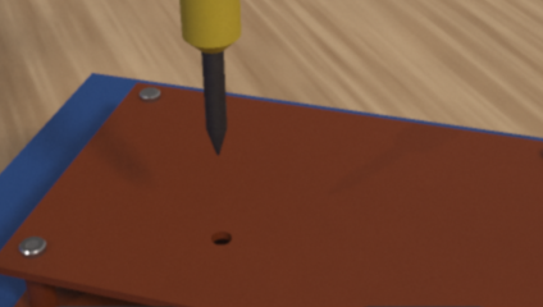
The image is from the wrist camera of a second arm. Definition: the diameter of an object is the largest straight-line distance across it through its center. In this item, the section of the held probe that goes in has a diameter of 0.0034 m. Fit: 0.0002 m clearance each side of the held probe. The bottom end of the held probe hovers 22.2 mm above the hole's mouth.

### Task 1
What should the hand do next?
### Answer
Move the held probe 0.6 cm away from the viewer. Then slide it straight in.

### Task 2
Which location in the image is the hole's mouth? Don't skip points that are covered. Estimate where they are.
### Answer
[221, 238]

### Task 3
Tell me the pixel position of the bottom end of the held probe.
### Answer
[218, 154]

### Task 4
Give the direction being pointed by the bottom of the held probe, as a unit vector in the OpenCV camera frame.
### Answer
[0.01, 0.83, 0.55]

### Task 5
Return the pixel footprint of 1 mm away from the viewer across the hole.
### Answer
3.7

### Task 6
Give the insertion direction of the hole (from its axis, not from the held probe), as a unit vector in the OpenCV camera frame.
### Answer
[0.01, 0.84, 0.55]

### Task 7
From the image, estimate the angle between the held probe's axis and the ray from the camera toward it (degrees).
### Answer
55°

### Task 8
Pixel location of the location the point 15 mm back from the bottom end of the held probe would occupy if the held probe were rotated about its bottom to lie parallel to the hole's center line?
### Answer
[214, 72]

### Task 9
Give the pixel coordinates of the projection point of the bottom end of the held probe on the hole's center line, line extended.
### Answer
[216, 134]

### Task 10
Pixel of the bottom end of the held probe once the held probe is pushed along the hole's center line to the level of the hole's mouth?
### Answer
[223, 259]

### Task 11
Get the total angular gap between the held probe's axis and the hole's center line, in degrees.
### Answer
1°
